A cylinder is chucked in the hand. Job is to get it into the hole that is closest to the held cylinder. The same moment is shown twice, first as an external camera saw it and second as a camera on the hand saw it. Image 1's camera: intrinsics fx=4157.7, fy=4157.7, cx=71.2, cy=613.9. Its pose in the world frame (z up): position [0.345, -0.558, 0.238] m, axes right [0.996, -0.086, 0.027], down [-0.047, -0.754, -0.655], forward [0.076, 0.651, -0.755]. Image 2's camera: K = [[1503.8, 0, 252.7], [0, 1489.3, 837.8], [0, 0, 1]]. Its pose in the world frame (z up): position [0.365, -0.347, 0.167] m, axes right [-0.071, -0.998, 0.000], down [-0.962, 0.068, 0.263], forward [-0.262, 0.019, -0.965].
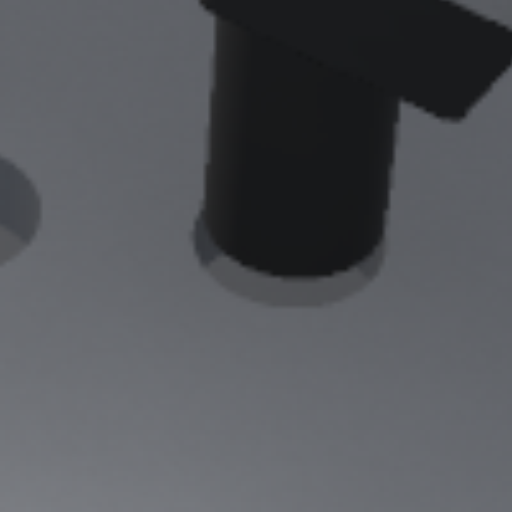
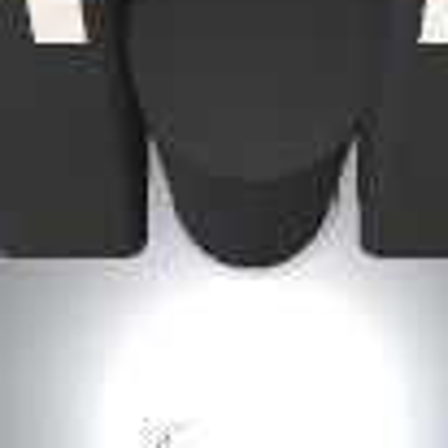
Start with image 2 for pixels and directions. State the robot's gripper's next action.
It's lined up and straight, so guide it straight in.
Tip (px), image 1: (294, 214)
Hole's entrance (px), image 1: (289, 239)
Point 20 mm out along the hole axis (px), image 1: (309, 23)
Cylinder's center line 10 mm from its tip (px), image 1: (304, 108)
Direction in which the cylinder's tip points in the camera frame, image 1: [-0.03, 0.65, 0.76]
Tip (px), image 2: (252, 185)
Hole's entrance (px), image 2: (255, 192)
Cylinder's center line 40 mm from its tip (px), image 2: (253, 69)
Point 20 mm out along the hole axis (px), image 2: (255, 147)
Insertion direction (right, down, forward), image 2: [0.00, -0.26, 0.96]
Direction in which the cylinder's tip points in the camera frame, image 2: [0.00, -0.26, 0.96]
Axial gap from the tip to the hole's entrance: 0.2 cm
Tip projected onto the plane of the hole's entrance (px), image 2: (252, 189)
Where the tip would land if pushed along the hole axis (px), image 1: (292, 237)

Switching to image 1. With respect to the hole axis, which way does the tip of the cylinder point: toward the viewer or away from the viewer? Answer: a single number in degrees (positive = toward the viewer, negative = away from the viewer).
0
